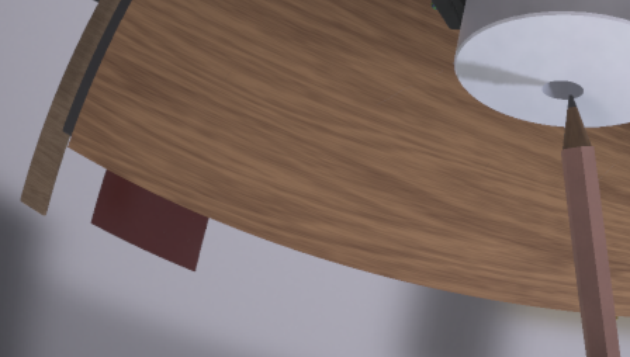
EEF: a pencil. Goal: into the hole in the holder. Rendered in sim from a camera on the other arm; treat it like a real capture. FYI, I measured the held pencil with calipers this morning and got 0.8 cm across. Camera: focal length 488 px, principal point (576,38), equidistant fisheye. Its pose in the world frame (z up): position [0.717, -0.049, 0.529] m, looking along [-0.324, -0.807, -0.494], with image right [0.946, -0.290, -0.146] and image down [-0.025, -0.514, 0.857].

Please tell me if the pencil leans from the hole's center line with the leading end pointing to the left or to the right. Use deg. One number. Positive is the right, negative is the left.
-9.7

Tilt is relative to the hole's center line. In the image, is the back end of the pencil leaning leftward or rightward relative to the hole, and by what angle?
Rightward, 9.7°

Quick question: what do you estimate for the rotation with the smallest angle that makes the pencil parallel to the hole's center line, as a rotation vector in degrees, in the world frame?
[-16, -5, 2]

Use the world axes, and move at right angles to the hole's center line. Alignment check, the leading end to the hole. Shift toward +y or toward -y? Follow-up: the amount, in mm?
-y, 0.7 mm

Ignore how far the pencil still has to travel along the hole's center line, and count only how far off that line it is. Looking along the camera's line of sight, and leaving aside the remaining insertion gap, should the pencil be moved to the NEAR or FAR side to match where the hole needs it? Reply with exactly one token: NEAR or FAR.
FAR

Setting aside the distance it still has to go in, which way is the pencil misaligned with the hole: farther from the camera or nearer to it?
Nearer

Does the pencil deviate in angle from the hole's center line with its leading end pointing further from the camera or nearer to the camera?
nearer

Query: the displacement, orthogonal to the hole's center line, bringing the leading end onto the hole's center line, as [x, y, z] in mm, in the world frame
[-2.3, -0.7, 0.3]

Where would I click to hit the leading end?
(570,94)

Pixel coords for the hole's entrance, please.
(562,90)

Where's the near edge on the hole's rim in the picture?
(563,80)

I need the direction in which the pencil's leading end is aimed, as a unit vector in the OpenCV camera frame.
[-0.12, -0.94, 0.33]

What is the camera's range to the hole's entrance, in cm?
11.7 cm

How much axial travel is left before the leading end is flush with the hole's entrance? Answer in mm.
1.8 mm

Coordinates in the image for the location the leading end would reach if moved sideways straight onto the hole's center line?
(562,97)

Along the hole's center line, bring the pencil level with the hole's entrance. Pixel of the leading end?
(571,88)
